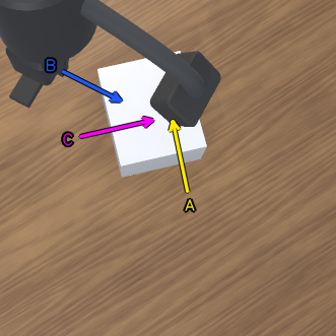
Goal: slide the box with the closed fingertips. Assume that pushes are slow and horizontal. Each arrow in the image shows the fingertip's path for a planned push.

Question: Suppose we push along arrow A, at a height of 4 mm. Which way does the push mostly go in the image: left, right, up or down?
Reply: up

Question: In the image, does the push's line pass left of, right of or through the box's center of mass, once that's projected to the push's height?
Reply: Right of it

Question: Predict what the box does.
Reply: It slides, and turns counterclockwise by about 35° (seen from above).
